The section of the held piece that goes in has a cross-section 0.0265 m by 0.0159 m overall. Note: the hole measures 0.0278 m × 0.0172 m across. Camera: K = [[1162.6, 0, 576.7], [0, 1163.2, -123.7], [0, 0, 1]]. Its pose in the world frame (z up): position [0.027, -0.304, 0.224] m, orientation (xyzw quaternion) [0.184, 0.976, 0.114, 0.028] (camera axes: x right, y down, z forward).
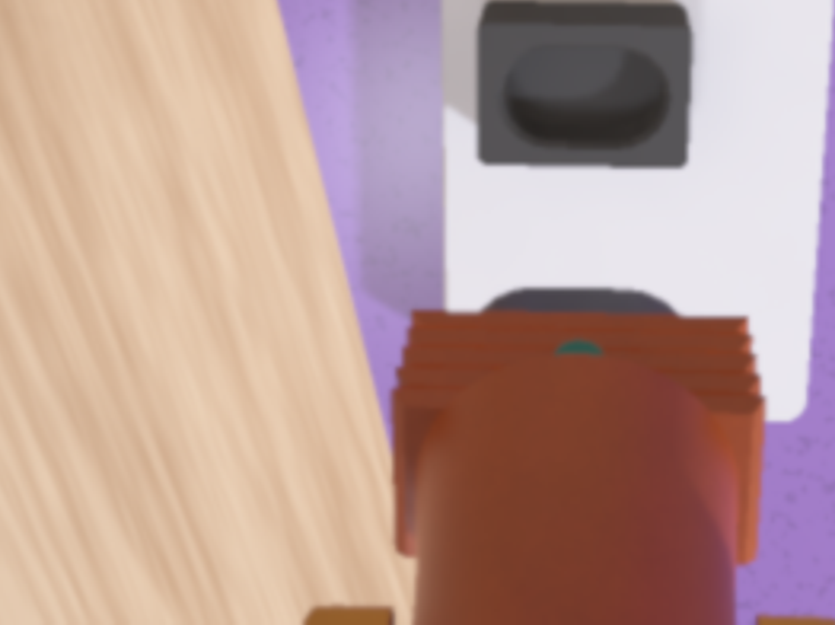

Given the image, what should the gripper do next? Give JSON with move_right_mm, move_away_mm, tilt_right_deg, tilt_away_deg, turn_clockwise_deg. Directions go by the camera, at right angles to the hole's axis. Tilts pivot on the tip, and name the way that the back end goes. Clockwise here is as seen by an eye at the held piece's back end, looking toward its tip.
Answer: {"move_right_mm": 0.0, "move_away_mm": 0.0, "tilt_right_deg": 0, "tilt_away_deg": 0, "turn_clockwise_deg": 0}
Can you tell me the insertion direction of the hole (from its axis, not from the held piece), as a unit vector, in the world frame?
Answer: [0.00, 0.00, -1.00]
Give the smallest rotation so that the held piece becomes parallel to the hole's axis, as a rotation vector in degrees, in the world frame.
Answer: [0, 0, 0]
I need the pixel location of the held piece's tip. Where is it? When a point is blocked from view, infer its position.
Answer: (579, 346)
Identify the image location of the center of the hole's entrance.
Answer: (583, 97)
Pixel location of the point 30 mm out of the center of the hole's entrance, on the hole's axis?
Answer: (581, 183)
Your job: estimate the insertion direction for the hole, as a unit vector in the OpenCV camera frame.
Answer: [0.01, -0.23, 0.97]
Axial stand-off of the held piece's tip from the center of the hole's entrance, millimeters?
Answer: 67.8 mm
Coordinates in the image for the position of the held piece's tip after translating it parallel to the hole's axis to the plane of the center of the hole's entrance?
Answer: (583, 97)
